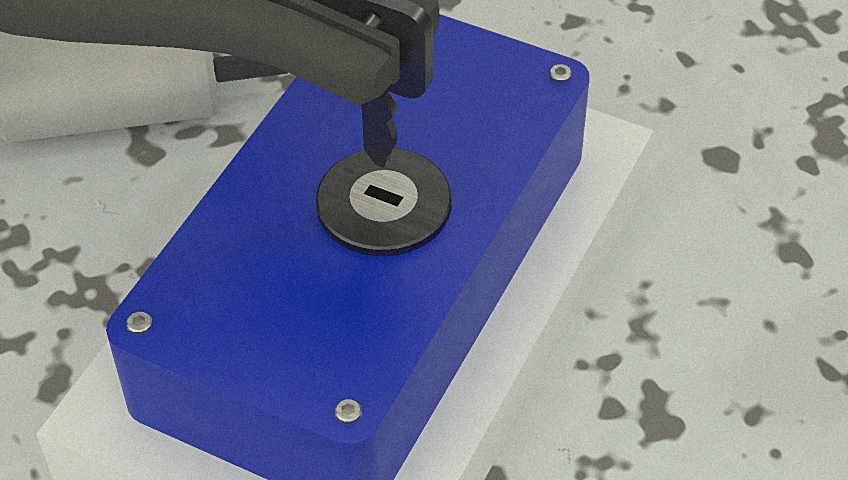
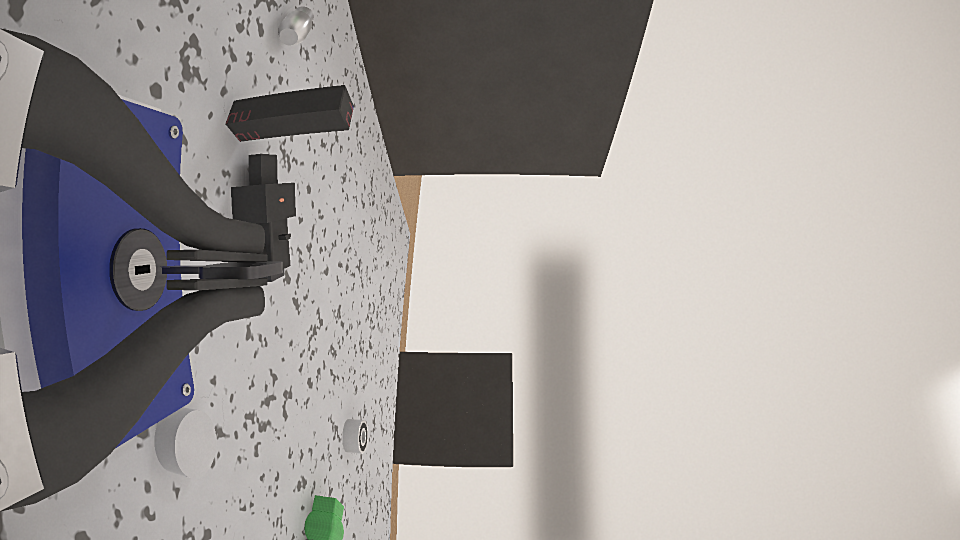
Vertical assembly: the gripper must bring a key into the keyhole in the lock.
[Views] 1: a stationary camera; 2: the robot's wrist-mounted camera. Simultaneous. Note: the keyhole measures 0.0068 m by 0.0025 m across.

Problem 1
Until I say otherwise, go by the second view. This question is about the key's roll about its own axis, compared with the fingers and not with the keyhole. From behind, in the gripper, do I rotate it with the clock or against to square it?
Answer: with

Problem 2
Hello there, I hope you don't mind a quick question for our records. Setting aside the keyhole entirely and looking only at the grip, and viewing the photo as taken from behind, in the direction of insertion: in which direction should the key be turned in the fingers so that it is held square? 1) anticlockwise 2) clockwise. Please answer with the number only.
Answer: 2
